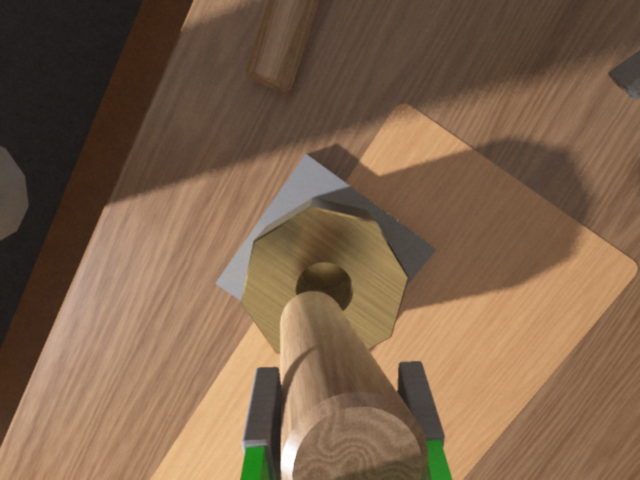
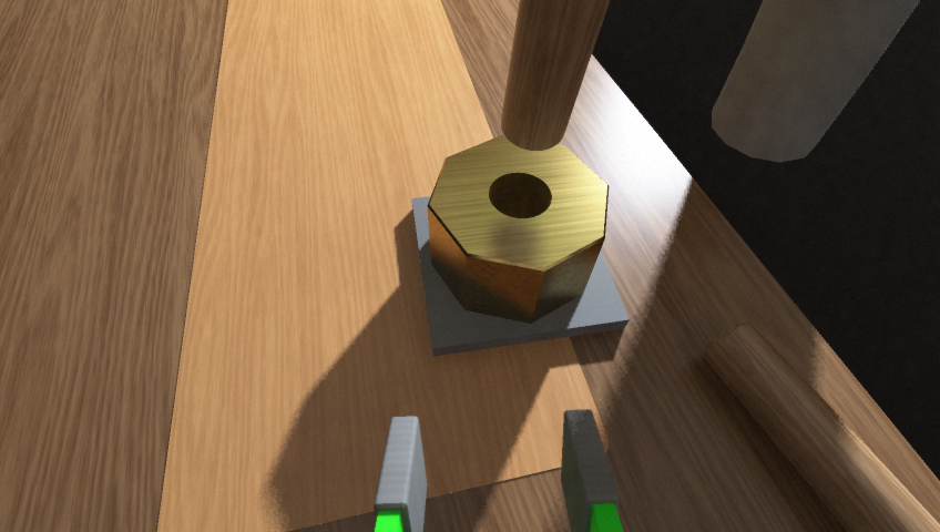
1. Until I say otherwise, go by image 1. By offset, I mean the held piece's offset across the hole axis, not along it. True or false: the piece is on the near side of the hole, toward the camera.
False

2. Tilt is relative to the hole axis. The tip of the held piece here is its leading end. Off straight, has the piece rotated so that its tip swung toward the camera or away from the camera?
Away from the camera

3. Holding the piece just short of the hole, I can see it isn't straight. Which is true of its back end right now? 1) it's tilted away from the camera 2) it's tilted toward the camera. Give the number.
2

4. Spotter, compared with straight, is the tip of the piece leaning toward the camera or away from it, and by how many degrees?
Away from the camera, 9°

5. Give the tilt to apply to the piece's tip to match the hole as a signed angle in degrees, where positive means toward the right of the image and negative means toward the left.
+6°

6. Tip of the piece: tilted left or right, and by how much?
Left by 6°

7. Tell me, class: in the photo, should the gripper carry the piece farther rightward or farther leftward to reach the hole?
It should carry it farther rightward.

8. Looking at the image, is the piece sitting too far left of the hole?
Yes
